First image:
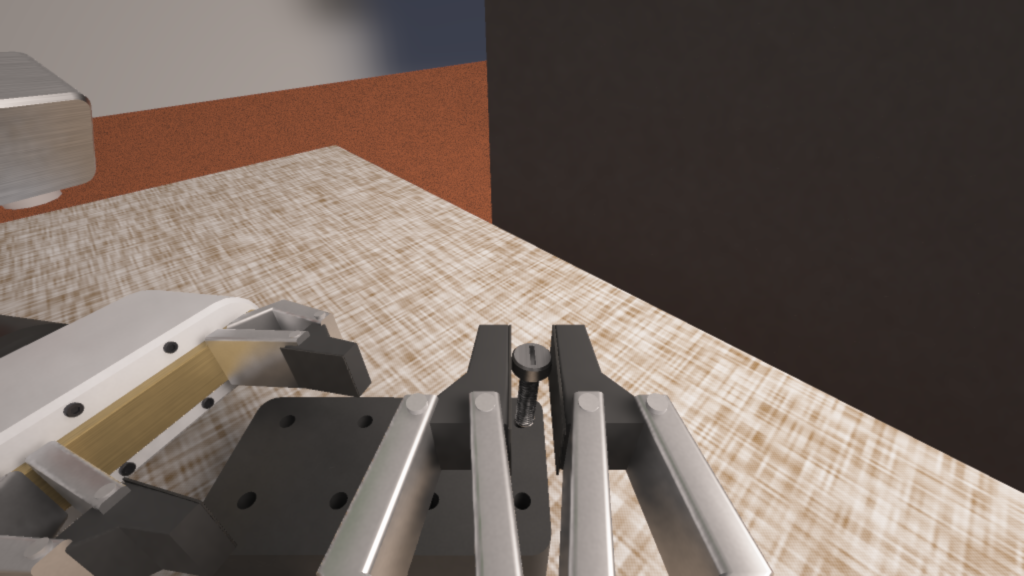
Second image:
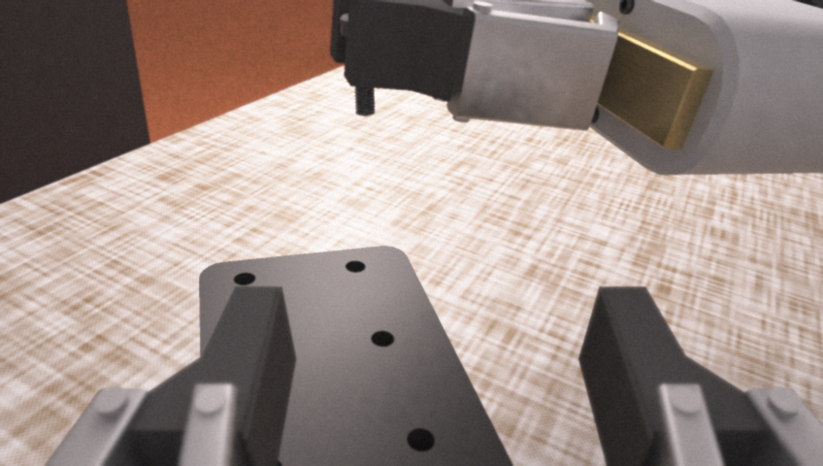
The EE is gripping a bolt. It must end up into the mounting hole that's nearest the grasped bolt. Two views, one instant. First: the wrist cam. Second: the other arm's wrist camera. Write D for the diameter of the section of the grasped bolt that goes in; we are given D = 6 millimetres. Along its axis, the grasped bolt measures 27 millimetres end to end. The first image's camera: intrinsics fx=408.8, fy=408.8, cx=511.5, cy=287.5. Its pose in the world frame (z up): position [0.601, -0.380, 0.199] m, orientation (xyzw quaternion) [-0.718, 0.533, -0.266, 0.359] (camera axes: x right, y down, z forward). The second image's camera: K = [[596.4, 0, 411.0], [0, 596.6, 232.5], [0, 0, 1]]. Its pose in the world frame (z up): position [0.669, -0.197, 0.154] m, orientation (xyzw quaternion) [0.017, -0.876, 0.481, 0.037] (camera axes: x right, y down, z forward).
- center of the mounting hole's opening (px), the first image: (522, 500)
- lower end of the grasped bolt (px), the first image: (524, 419)
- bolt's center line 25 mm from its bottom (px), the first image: (531, 360)
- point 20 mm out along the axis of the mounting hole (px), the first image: (523, 474)
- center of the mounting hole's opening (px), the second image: (355, 266)
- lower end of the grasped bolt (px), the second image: (365, 113)
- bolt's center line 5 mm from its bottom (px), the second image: (364, 96)
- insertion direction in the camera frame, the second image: [-0.08, 0.84, 0.53]
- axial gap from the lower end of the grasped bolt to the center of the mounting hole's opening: 55 mm
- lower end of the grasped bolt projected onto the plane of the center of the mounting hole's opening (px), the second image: (359, 266)
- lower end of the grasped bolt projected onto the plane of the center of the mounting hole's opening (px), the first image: (522, 504)

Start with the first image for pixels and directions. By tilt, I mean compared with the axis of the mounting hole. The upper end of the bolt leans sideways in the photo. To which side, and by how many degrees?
Right, 4°

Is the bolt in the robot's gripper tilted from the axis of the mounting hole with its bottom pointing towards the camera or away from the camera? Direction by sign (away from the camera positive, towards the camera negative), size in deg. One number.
-4

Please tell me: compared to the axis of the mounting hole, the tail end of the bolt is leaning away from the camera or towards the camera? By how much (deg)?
away, 4 degrees

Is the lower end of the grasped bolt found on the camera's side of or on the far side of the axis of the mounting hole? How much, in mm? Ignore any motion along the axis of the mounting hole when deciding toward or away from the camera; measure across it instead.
camera's side, 1 mm

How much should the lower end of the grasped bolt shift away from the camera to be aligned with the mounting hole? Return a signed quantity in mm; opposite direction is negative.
1

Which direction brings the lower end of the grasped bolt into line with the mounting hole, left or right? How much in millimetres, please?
0 mm

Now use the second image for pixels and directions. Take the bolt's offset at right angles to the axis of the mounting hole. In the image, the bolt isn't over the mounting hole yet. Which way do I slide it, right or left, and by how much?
Left, 1 mm
